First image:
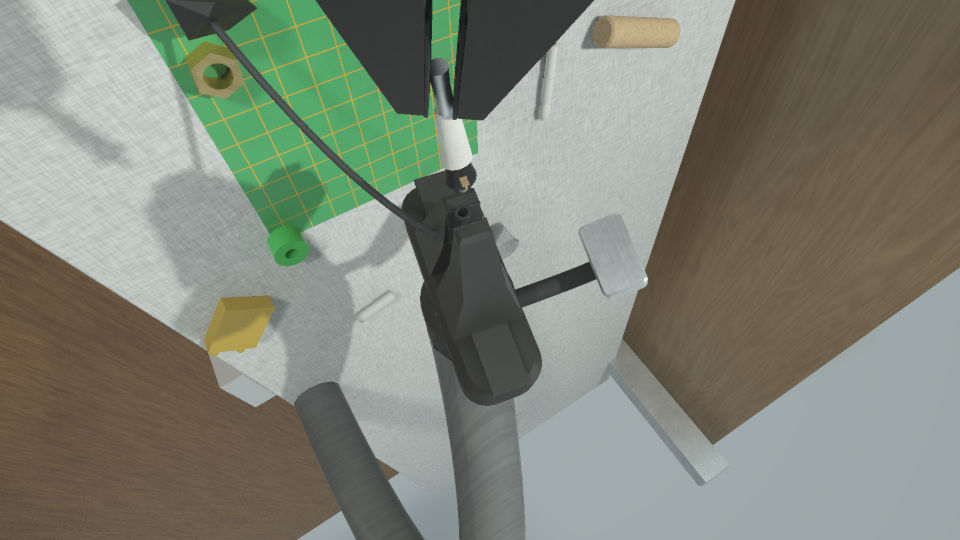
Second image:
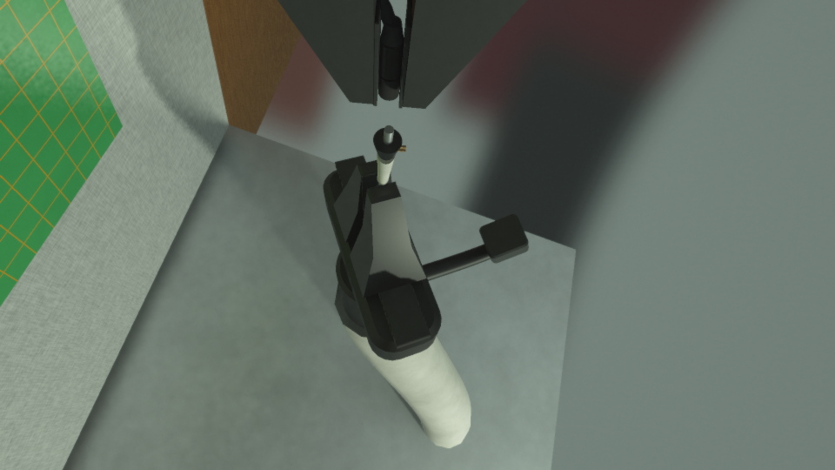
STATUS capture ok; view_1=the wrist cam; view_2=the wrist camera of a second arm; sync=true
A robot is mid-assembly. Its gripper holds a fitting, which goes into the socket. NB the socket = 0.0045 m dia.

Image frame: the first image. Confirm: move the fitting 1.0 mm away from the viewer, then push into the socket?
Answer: No. Tilt the fitting's back end 5.4° to the right, pivoting on its tip. Then make that move, and push it straight in.
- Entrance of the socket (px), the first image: (462, 212)
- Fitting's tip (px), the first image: (462, 188)
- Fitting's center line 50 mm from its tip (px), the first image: (443, 98)
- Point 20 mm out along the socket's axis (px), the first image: (461, 186)
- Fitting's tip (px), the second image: (389, 129)
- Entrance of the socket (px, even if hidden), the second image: (388, 93)
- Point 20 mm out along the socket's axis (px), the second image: (386, 128)
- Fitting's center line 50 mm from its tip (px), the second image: (382, 181)
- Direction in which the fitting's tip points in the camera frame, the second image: [0.13, -0.29, -0.95]
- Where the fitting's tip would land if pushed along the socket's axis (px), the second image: (391, 93)
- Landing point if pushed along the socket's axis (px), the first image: (463, 214)
